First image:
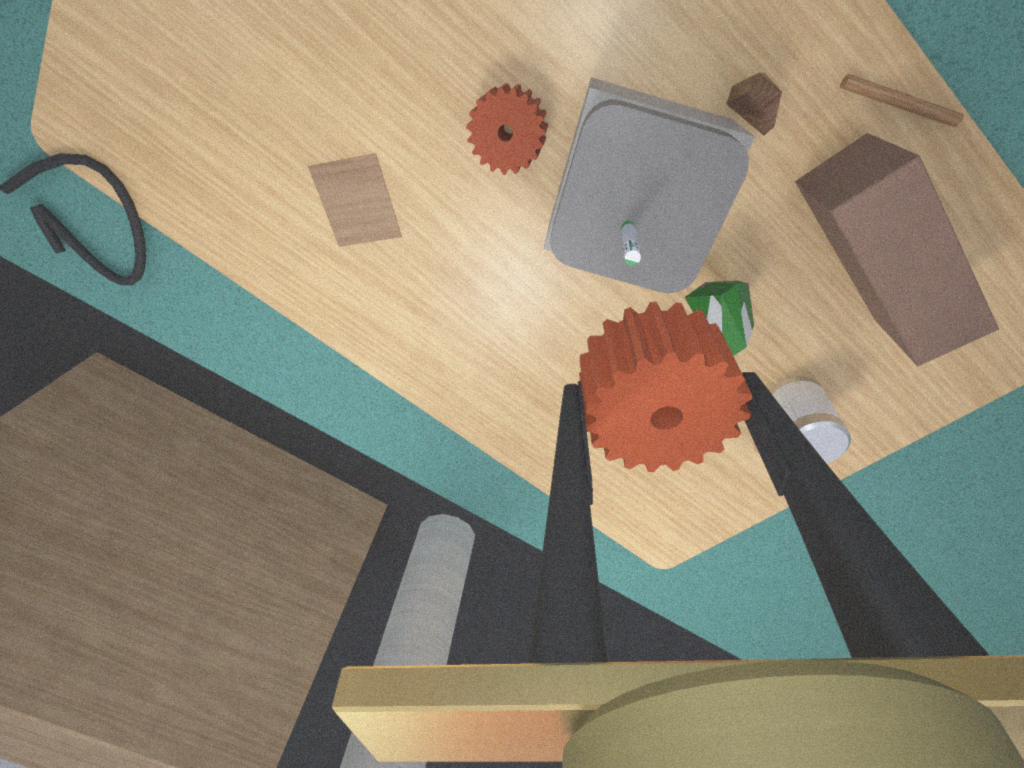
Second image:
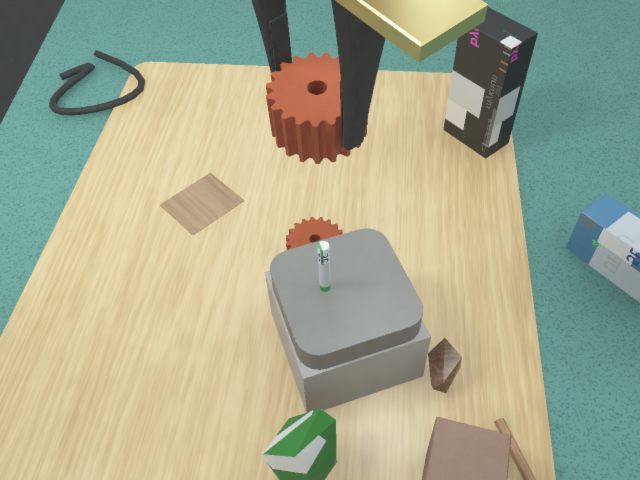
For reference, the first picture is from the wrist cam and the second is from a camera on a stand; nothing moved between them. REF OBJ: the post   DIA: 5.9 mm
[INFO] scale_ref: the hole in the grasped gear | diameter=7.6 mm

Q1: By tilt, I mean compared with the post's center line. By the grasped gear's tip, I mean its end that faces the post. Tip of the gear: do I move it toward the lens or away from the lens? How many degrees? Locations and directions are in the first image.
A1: Away from the lens, 6°

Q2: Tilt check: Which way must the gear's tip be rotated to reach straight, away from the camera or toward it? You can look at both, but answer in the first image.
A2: The tip must be rotated 6° away from the camera.

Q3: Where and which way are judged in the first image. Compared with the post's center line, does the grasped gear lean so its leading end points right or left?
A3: Left

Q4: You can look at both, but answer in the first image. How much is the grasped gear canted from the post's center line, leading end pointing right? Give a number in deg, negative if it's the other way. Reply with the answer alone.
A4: -4

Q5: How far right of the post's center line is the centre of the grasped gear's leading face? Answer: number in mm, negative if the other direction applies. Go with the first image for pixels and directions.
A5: 0.5

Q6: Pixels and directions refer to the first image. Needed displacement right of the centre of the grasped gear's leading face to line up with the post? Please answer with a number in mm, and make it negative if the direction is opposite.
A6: -0.5
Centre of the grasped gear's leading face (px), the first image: (650, 363)
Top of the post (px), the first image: (632, 257)
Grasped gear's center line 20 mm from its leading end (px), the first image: (665, 414)
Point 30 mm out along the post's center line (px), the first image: (637, 291)
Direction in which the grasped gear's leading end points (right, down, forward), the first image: [0.03, -0.64, 0.77]
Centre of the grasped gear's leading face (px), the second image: (319, 126)
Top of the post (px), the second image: (323, 245)
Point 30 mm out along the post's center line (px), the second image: (321, 204)
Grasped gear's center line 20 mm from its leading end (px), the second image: (317, 89)
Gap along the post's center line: 76.4 mm
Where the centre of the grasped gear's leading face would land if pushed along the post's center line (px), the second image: (324, 245)
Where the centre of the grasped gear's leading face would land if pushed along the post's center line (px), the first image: (633, 256)
